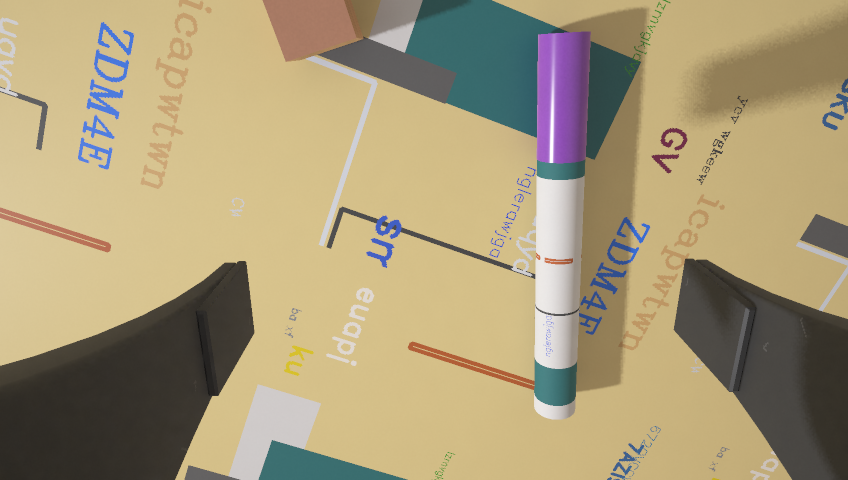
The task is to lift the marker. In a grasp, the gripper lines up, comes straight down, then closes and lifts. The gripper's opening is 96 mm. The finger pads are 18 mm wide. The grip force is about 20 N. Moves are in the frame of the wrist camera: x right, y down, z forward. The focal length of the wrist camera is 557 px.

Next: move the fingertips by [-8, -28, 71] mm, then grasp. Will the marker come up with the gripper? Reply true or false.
false
